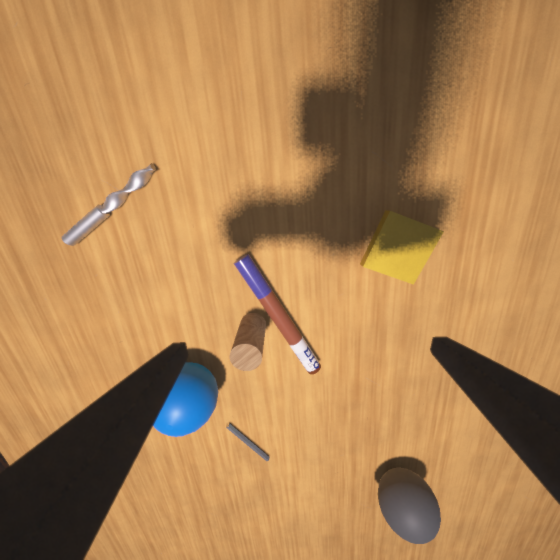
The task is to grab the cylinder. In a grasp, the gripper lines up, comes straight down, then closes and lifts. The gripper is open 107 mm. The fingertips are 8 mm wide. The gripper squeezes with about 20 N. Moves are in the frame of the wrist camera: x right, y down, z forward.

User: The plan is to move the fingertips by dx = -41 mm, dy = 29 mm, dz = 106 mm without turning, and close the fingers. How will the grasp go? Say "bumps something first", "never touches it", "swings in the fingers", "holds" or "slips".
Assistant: holds

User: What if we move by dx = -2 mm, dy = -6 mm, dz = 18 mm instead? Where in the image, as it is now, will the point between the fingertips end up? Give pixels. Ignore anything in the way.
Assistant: (300, 325)

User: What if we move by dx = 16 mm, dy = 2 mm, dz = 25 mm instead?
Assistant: (331, 336)

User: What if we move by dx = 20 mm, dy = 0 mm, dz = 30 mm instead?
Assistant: (336, 331)

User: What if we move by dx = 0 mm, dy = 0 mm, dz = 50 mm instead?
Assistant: (299, 324)
